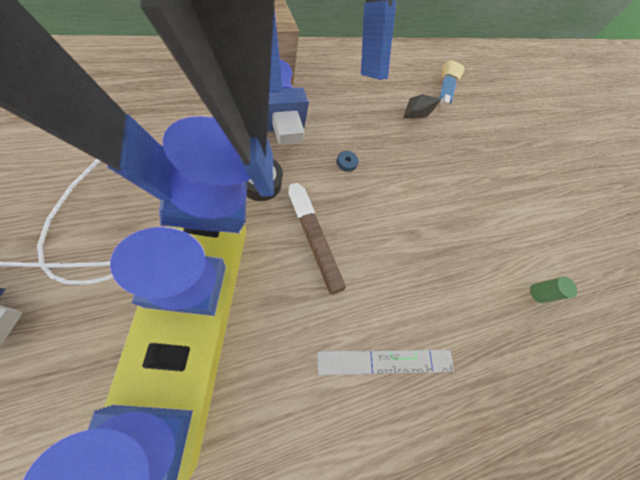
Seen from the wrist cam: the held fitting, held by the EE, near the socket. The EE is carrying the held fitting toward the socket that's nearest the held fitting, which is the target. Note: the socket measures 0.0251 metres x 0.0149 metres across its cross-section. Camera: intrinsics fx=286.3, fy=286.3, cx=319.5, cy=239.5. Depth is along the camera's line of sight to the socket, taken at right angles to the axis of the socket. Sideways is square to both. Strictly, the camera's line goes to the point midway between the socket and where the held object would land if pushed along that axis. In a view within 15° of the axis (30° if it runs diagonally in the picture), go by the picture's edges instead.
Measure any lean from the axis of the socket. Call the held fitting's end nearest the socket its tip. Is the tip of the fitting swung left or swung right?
It's swung left.
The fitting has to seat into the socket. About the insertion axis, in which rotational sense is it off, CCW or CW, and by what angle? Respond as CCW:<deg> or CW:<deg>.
CCW:10
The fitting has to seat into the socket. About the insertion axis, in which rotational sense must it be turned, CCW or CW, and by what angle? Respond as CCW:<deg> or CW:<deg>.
CW:10
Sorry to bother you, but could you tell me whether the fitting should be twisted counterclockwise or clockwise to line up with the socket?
Clockwise
